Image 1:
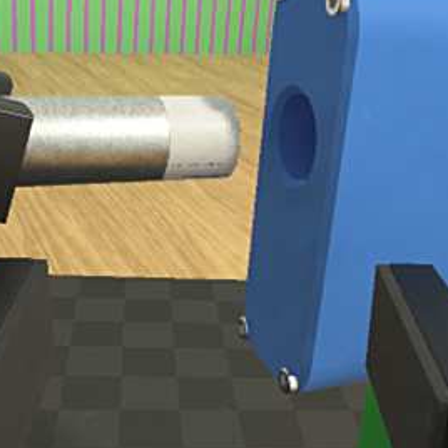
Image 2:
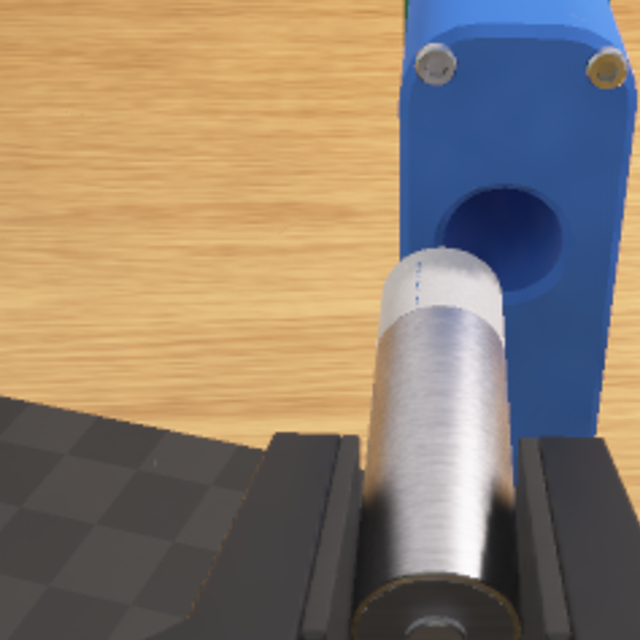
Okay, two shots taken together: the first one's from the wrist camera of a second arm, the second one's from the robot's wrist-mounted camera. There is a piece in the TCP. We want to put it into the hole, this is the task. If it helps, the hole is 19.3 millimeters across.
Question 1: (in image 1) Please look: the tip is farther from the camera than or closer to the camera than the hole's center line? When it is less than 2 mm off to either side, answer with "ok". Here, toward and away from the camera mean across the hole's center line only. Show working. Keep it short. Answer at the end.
Image 1: tip at [225, 137], hole at [291, 137]
Image 2: tip at [441, 298], hole at [503, 246]
Let g be the gap along the axis, d the offset away from image 1's camera, and s the offset downward in image 1
s ≈ -0.3 mm
In image 1 it looks 14.8 mm out along the axis: 0.89 g + 0.46 d = 14.8
In image 2 it looks -9.9 mm across the axis (right is positive): -0.98 d + 0.17 s = -9.9
Solving: g = 11.4 mm, d = 10.0 mm
Answer: Farther
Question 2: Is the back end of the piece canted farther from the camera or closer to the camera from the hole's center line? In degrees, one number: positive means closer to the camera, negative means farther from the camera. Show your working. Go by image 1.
Tip at [225, 137]
30 mm back along its center line: [91, 140]
If it were straight, that would be at [91, 140]
The difference has a component of 0.0 px farther from the camera
At about 1.02 px/mm, that's 0.0 / 1.02 = 0.0 mm
Its back end leans asin(0.0 / 30) = 0° that way
Answer: 0
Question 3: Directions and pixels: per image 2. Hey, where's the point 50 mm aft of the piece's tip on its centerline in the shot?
[437, 532]
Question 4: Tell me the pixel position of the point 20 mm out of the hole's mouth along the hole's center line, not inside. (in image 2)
[508, 316]
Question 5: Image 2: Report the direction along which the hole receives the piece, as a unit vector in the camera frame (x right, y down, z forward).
[-0.01, -0.59, 0.81]
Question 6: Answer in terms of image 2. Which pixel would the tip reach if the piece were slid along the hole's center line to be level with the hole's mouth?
[442, 259]
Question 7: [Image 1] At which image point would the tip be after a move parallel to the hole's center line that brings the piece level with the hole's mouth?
[271, 136]
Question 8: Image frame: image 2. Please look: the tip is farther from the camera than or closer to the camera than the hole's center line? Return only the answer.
Farther
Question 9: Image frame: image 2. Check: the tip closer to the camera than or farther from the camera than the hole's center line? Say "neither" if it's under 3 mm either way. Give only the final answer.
neither
